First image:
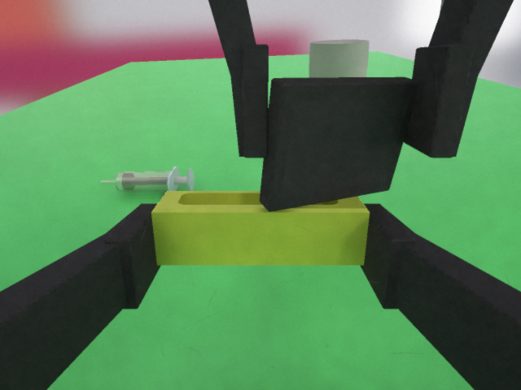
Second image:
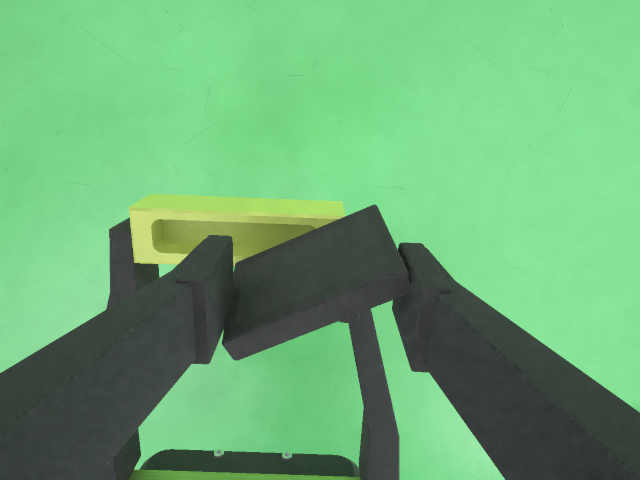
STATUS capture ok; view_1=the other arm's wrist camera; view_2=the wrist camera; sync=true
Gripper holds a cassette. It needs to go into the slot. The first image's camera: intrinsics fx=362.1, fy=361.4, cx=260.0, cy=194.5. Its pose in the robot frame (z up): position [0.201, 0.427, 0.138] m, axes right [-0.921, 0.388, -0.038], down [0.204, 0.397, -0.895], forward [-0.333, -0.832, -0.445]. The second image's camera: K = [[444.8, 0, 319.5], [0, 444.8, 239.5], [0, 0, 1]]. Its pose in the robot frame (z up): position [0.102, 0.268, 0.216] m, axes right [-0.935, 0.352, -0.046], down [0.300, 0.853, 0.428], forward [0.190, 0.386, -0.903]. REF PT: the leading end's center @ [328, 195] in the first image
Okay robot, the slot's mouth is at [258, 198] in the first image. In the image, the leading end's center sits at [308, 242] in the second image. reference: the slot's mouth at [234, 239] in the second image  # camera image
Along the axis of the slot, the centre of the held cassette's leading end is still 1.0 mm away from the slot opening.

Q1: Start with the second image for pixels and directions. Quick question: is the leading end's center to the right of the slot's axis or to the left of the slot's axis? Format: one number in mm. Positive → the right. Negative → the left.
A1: +24.3

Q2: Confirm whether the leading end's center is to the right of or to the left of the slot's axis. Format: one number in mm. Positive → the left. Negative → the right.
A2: -24.3

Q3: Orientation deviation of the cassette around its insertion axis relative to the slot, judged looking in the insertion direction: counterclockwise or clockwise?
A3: counterclockwise

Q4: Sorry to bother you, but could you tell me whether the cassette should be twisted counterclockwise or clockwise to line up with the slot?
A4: Clockwise

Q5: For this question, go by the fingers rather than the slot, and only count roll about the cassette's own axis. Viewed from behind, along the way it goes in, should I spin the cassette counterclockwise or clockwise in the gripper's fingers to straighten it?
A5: clockwise

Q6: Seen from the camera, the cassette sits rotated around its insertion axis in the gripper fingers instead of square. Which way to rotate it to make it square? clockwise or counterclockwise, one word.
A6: clockwise

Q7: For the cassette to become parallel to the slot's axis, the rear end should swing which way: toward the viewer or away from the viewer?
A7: toward

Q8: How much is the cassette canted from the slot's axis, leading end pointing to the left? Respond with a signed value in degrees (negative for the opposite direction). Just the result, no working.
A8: +8

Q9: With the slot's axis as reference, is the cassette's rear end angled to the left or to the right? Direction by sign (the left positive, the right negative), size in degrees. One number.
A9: -8
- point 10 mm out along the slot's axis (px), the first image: [258, 172]
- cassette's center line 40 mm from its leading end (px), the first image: [351, 84]
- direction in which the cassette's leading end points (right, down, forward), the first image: [-0.09, 0.87, 0.48]
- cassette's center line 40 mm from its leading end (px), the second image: [316, 314]
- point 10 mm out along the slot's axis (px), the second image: [229, 249]
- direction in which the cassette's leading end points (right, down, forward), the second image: [-0.08, -0.47, 0.88]
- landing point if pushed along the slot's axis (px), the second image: [308, 241]
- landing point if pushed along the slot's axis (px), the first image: [327, 198]

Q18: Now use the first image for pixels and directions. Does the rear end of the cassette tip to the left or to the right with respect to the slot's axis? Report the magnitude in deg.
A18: right, 6 degrees

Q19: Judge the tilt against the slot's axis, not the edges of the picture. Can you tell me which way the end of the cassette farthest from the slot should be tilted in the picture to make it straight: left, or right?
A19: Left
